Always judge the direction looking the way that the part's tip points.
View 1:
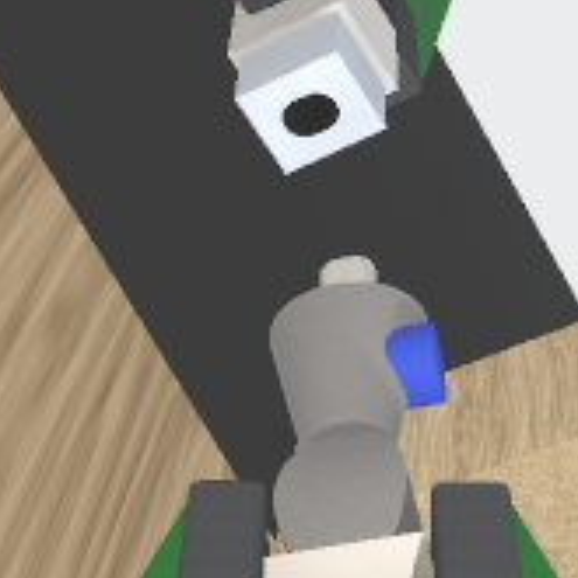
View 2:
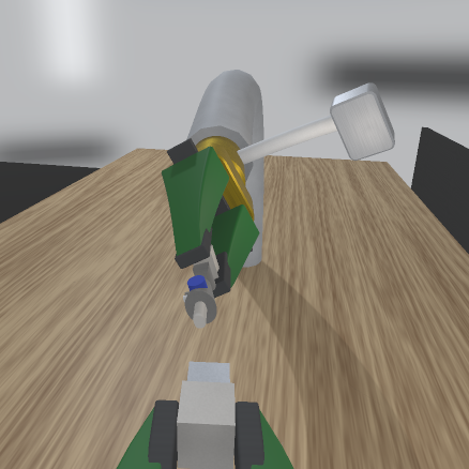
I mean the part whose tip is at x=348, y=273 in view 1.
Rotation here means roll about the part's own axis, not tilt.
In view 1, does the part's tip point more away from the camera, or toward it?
Away

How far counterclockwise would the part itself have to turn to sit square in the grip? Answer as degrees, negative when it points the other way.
-13
